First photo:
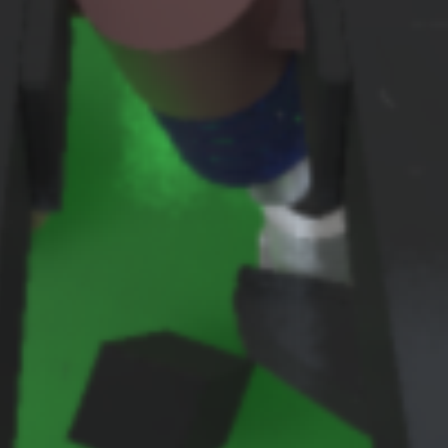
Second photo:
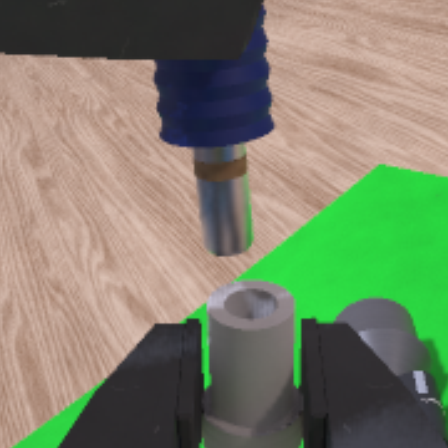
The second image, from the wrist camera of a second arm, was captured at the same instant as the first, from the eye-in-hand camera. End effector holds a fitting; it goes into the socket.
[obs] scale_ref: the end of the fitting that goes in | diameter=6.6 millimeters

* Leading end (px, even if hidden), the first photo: x=279, y=180
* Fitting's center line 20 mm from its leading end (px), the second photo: x=213, y=95
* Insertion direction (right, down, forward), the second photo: [0.01, 0.94, 0.35]
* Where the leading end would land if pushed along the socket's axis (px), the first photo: x=284, y=208
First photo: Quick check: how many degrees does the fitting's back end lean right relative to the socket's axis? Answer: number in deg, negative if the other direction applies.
-7
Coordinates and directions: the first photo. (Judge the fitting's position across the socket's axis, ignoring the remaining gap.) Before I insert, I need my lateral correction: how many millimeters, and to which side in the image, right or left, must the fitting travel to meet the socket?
3.5 mm, right
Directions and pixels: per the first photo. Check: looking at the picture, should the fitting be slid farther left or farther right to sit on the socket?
Farther right
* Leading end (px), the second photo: x=228, y=246
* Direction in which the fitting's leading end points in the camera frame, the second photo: [0.08, 0.96, 0.25]
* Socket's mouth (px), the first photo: x=315, y=189
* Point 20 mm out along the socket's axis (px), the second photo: x=249, y=163
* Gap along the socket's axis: 7.0 mm
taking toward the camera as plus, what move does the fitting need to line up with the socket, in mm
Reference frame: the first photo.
-1.7 mm
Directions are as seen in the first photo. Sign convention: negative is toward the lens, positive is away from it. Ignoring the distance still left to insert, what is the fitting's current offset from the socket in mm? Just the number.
-1.7
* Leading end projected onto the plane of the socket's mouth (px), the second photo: x=229, y=292
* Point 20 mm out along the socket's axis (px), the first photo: x=305, y=100
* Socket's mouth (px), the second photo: x=251, y=303
